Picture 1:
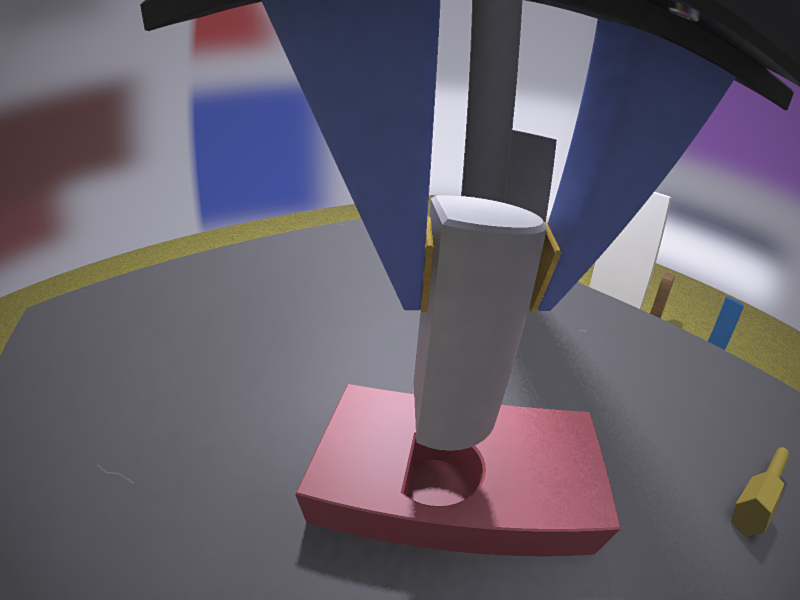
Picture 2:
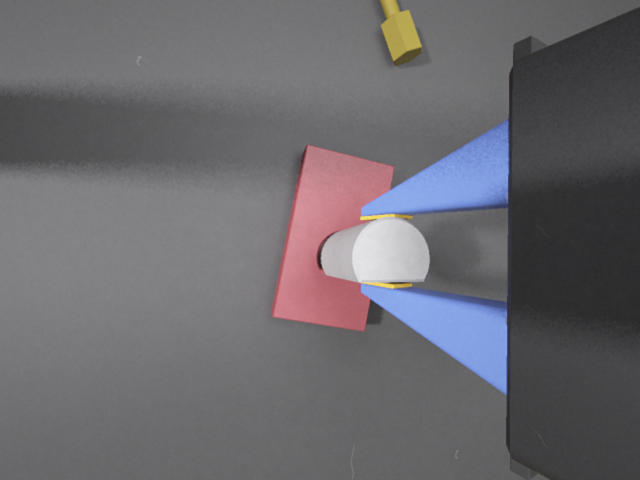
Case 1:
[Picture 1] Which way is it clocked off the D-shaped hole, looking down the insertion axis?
Counterclockwise
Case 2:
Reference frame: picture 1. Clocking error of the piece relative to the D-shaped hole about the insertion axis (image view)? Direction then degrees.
CCW 11 deg
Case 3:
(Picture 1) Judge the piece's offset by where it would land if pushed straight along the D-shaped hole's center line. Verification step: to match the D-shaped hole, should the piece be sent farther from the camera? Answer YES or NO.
NO
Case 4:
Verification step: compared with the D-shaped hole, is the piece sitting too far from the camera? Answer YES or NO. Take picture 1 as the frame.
YES
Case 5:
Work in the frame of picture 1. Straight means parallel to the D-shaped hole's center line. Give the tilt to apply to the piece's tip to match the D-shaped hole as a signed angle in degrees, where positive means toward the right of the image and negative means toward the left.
+2°
